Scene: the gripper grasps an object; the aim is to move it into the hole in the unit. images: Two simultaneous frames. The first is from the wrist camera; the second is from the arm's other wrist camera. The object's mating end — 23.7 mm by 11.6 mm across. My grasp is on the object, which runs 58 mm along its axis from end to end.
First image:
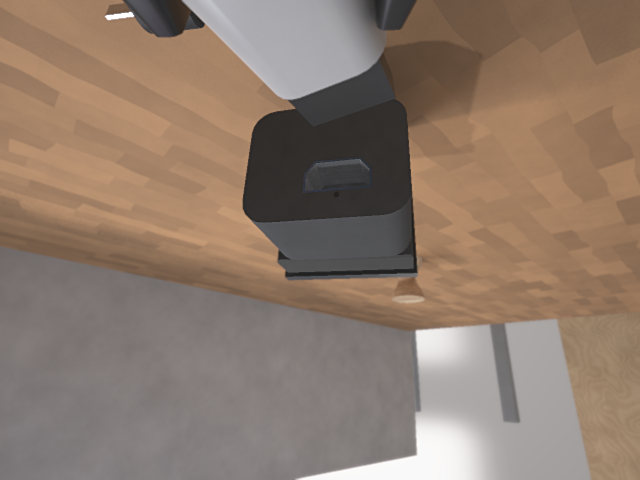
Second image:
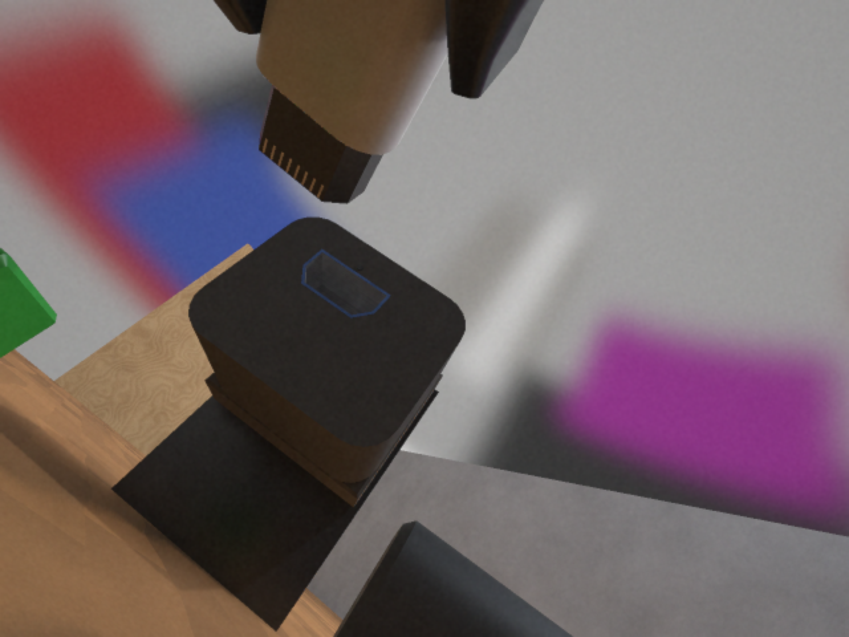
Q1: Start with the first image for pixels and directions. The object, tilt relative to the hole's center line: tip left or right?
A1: right

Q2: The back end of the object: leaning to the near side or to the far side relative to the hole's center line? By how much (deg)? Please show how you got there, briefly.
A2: If it were straight, the object would be seen about 46° from end-on
It's seen about 39° from end-on
Its back end leans 46 - 39 = 7° to the near side, so its tip points to the far side
Answer: 7° to the near side

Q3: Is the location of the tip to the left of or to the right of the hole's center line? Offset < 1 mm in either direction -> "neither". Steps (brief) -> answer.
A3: Tip at [350, 94], hole at [337, 174]
Gap along the axis ≈ 35.7 mm
Pushed straight in, it lands at [365, 168]
Its miss has a component of 29.2 px right
Scale that way ≈ 2.74 px/mm
Offset = 29.2 / 2.74 = 10.7 mm
Answer: right
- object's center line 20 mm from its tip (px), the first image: [318, 44]
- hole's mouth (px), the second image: [341, 285]
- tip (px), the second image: [307, 167]
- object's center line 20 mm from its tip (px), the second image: [337, 85]
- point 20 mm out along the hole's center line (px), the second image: [345, 238]
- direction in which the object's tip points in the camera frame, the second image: [-0.48, 0.52, 0.71]
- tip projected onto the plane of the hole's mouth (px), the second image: [309, 268]
